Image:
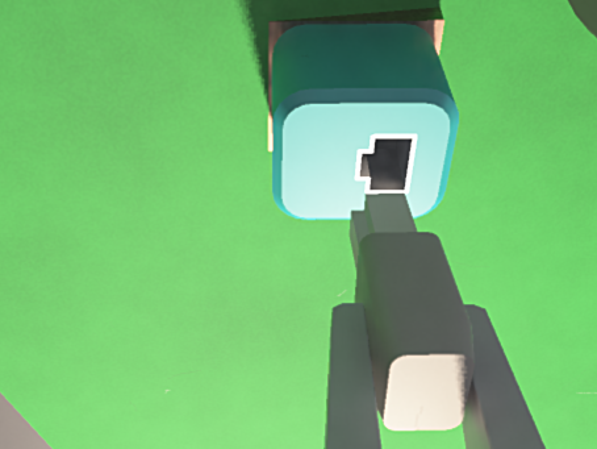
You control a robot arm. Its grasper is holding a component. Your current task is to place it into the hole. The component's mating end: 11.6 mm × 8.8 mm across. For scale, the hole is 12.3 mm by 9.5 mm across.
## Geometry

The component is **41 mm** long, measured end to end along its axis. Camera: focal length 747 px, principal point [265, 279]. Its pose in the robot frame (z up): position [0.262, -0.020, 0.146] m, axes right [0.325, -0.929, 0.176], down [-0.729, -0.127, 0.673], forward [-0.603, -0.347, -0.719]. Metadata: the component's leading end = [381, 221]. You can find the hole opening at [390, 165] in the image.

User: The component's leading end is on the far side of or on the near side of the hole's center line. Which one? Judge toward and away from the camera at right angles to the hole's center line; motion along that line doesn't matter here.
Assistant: near side

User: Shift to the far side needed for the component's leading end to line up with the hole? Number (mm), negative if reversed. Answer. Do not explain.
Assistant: 2.7

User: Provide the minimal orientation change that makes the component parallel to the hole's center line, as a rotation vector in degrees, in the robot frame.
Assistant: [1, -6, 1]

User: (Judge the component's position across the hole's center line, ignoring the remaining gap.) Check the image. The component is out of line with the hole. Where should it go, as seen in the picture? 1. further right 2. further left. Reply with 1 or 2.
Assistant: 1

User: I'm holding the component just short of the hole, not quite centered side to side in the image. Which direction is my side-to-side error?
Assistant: Leftward.

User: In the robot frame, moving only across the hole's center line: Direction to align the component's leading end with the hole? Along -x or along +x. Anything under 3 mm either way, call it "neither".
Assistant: neither

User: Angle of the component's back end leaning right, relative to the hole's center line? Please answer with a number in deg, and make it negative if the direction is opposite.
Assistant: 3

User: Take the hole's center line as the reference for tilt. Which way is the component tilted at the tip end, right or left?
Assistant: Left

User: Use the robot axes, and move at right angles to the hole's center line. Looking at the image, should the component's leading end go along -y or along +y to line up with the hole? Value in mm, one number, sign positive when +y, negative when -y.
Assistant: -4.3

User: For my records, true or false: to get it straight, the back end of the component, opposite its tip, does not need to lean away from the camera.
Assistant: False

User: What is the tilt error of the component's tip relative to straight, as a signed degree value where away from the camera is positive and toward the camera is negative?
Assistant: +6°

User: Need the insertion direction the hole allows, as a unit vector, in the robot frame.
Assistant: [0.06, -0.17, -0.98]
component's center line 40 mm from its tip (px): [426, 388]
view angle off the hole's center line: 36°
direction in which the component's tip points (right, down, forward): [-0.02, -0.60, 0.80]
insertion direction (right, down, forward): [0.00, -0.68, 0.73]
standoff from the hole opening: 19.4 mm
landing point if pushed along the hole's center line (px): [370, 157]
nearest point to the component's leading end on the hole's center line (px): [403, 229]
